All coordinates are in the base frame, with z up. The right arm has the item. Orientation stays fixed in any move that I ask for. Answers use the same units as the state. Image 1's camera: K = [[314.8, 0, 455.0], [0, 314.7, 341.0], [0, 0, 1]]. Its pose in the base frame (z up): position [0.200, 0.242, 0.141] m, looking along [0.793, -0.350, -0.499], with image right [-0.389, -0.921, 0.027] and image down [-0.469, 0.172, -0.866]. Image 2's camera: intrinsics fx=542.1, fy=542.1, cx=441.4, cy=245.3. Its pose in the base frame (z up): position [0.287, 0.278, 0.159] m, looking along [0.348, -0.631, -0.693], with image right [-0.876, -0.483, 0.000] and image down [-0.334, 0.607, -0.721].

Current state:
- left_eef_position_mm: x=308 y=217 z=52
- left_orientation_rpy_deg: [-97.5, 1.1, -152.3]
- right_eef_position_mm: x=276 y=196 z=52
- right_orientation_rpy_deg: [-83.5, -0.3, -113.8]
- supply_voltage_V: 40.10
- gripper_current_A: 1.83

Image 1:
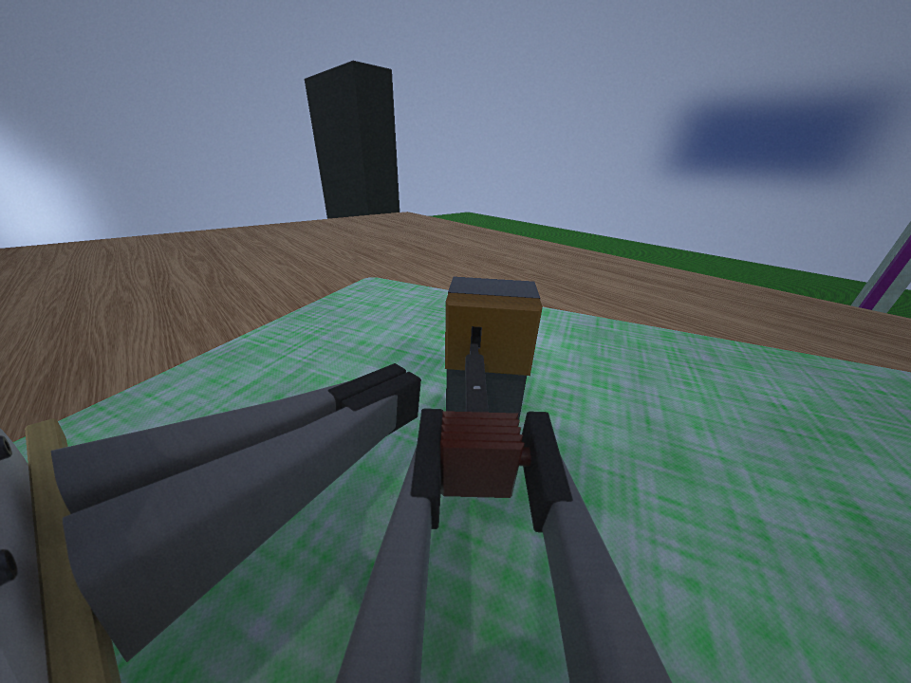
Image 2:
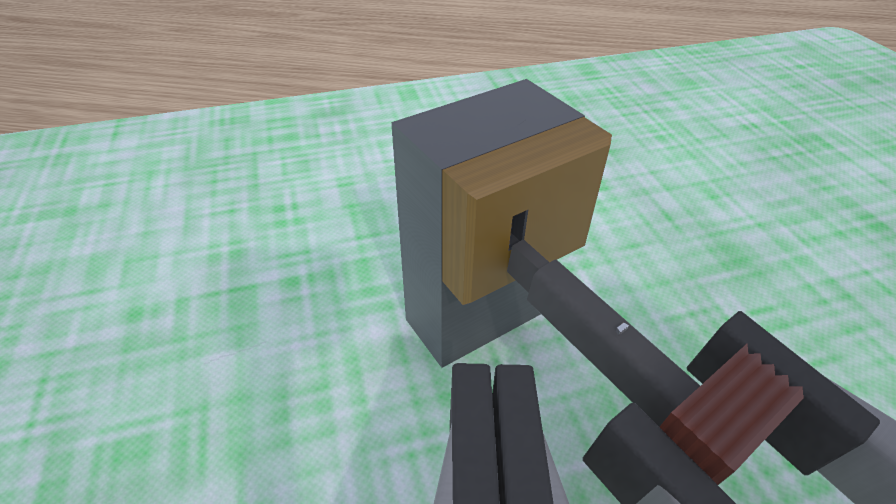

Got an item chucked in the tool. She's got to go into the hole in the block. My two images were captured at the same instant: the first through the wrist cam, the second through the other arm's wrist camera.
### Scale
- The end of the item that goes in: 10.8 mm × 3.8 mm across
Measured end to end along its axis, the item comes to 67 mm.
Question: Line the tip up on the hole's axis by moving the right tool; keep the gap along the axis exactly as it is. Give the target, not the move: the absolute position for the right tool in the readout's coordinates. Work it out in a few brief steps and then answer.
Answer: Now at x=276 y=196 z=52
Move by x=0 y=-1 z=8
x: 276 + 0 = 276
y: 196 - 1 = 195
z: 52 + 8 = 60
Answer: x=276 y=195 z=60
